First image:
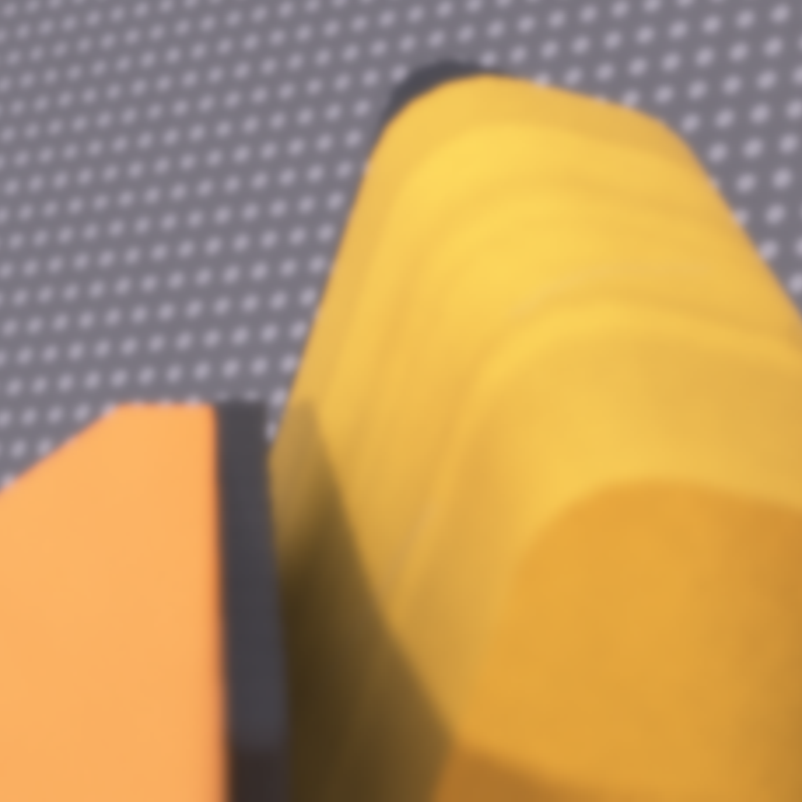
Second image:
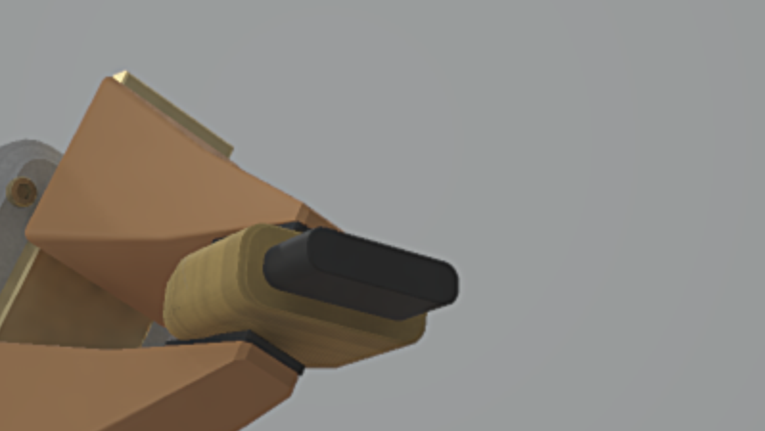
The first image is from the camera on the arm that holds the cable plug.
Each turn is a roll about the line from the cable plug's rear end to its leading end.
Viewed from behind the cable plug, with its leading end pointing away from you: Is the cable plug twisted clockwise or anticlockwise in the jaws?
Clockwise
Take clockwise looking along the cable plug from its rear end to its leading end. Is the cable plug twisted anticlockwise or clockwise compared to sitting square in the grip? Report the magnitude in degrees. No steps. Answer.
Clockwise, 17 degrees
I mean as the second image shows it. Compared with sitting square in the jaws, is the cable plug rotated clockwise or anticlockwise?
Anticlockwise
